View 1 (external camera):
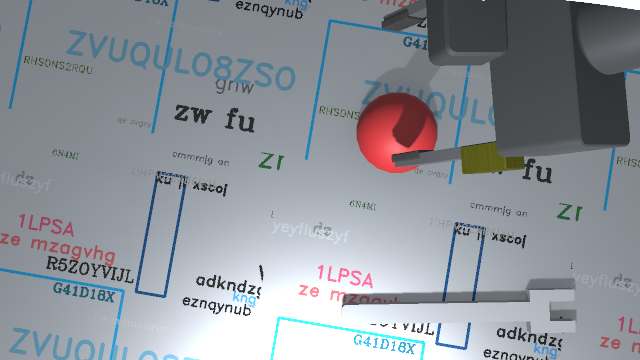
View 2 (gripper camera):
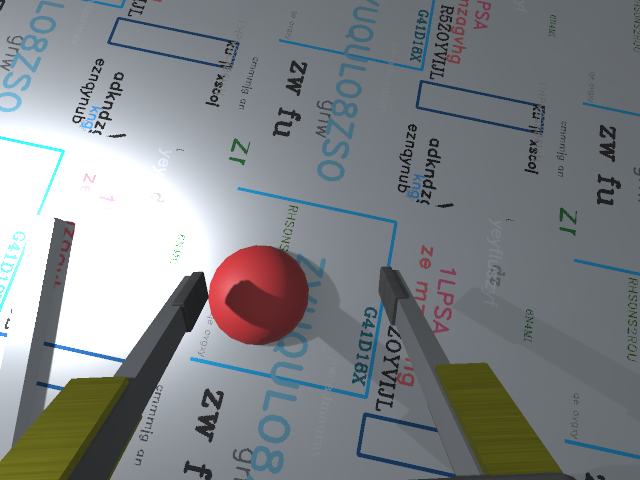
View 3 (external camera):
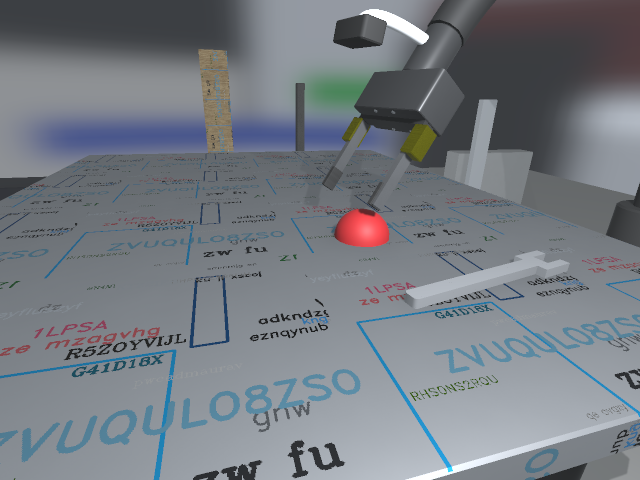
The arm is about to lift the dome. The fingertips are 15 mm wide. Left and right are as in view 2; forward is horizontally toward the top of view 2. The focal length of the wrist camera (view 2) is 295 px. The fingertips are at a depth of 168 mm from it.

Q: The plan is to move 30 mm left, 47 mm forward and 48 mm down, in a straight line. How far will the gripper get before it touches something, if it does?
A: About 64 mm

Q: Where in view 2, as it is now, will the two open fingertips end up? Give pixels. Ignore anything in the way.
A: (192, 223) and (323, 220)

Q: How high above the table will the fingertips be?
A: -1 mm
